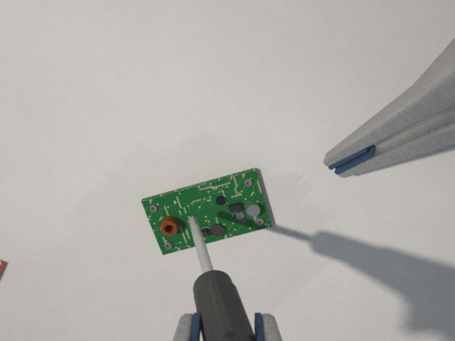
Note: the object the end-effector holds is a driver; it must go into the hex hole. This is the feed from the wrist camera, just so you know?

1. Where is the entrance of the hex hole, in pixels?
(168, 228)

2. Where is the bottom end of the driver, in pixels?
(192, 219)

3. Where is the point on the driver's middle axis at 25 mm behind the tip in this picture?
(200, 244)

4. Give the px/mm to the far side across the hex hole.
1.6

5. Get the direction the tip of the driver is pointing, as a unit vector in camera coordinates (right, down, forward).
[-0.20, -0.33, 0.92]

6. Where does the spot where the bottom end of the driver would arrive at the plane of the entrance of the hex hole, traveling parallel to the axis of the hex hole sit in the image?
(194, 209)

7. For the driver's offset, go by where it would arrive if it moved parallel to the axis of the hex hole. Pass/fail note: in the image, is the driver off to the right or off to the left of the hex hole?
Off to the right

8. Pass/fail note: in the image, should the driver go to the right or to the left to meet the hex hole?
To the left

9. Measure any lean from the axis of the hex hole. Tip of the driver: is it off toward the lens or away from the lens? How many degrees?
Away from the lens, 4°

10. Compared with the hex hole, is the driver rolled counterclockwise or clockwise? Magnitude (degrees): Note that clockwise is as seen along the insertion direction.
Unclear from this view: somewhere between 37° clockwise and 6° clockwise. I'd look again from closer, or from another side.

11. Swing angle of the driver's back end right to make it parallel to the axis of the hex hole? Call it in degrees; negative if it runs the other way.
-11

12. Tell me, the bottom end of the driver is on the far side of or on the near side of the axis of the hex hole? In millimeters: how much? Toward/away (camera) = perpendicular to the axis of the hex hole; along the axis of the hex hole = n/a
Near side, 14.7 mm

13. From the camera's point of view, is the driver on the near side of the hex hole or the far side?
The near side.
